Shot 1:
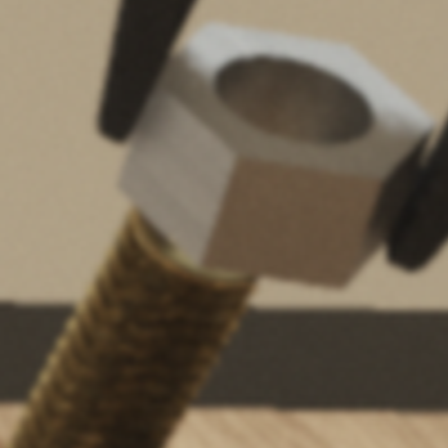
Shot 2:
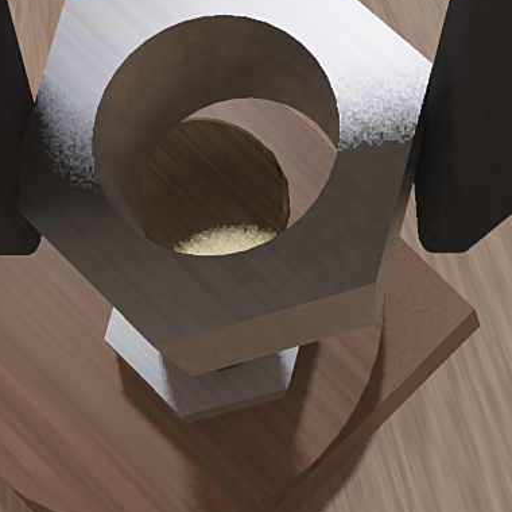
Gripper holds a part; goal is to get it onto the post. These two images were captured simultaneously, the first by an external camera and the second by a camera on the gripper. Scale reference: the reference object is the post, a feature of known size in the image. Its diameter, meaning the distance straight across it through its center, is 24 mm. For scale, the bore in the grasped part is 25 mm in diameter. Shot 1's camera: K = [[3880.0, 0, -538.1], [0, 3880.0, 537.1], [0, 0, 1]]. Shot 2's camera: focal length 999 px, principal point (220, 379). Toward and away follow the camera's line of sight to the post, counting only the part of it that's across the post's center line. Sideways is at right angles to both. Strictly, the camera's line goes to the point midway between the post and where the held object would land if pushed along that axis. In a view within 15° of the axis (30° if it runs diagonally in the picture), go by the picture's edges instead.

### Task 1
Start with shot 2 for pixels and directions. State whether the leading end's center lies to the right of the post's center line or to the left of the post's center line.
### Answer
right
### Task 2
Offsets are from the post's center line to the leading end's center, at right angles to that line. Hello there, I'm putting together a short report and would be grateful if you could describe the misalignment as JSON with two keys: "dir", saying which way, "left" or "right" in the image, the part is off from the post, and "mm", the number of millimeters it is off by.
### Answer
{"dir": "right", "mm": 5.4}
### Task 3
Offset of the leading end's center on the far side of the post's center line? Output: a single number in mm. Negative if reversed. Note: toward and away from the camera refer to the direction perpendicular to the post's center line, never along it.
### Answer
-2.4
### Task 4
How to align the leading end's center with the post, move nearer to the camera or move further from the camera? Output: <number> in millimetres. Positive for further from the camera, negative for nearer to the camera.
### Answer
+2.4
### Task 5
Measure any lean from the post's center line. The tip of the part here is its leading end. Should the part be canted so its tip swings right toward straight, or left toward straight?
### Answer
Left
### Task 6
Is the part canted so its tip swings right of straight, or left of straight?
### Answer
Right
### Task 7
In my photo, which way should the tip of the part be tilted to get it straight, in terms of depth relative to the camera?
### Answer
Away from the camera
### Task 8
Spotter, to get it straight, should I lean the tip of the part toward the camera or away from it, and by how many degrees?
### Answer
Away from the camera, 1.6°
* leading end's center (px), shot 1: (255, 210)
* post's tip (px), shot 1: (201, 232)
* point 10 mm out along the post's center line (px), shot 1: (228, 183)
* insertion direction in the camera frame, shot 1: [-0.29, 0.71, 0.64]
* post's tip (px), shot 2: (198, 201)
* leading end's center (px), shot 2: (241, 197)
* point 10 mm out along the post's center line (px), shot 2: (195, 177)
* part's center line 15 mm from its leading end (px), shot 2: (222, 152)
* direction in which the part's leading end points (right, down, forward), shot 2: [0.16, 0.14, 0.98]
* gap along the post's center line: 8.8 mm
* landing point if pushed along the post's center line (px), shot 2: (241, 218)
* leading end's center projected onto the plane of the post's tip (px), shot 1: (232, 253)
